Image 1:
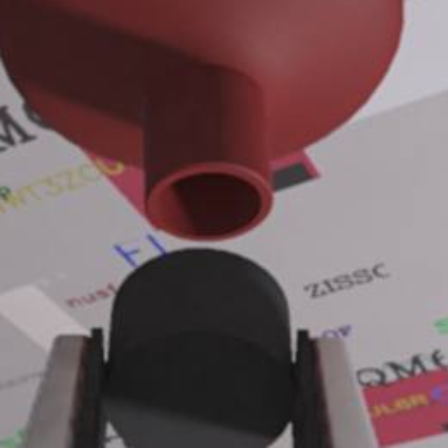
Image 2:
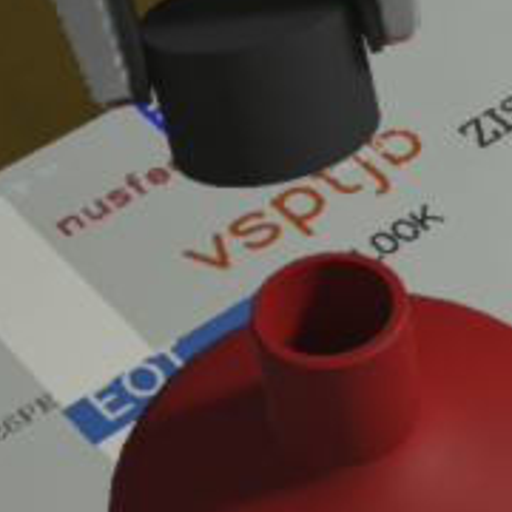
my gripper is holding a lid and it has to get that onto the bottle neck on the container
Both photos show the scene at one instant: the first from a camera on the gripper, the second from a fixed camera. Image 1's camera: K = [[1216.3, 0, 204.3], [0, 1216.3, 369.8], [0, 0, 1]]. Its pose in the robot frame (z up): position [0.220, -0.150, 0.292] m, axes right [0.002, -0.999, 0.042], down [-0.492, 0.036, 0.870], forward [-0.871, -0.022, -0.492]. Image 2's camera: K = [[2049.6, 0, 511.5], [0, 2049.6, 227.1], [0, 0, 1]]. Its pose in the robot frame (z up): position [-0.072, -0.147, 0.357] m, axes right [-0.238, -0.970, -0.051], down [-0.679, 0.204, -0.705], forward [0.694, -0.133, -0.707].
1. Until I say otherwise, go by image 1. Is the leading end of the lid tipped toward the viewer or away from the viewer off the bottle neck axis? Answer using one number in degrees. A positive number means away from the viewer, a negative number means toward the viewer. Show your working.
If it were straight, the lid would be seen about 58° from end-on
It's seen about 41° from end-on
Its back end leans 58 - 41 = 17° toward the viewer, so its leading end points away from the viewer
Answer: 17
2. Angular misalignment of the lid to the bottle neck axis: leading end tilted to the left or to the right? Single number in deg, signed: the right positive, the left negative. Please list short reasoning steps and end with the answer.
Leading end at (200, 317)
10 mm back along its center line: (199, 371)
If it were straight, that would be at (203, 387)
The difference has a component of 2.9 px to the left
At about 8.31 px/mm, that's 2.9 / 8.31 = 0.3 mm
Its back end leans asin(0.3 / 10) = 2° that way, so its leading end points to the right
Answer: 2
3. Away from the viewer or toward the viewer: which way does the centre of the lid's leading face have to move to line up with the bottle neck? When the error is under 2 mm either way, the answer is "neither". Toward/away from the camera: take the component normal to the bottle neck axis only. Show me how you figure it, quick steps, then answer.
Image 1: leading end at (200, 317), bottle neck at (209, 205)
Image 2: leading end at (277, 138), bottle neck at (328, 306)
Let g be the gap along the axis, d the offset away from image 1's camera, and s the offset to the right in image 1
s ≈ -1.9 mm
In image 1 it looks 13.8 mm out along the axis: 0.8 g + 0.6 d = 13.8
In image 2 it looks 18.5 mm out along the axis: 0.69 g - 0.72 d + 0.06 s = 18.5
Solving: g = 21.3 mm, d = -5.4 mm
Answer: away
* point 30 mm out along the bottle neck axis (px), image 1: (219, 397)
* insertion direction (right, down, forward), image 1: [-0.04, -0.87, 0.49]
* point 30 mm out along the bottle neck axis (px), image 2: (294, 106)
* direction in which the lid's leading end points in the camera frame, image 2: [0.16, 0.87, 0.47]
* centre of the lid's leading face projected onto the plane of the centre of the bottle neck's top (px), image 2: (302, 277)
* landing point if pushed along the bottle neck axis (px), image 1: (193, 181)
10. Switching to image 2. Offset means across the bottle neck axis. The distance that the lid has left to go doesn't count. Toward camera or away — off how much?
5.2 mm away from the camera.
